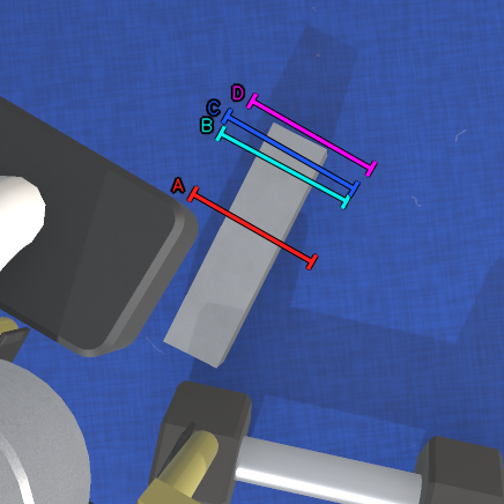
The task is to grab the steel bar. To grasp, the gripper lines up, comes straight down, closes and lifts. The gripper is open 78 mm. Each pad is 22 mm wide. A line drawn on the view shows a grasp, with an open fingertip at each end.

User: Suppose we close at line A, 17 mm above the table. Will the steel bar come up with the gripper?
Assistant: Yes.
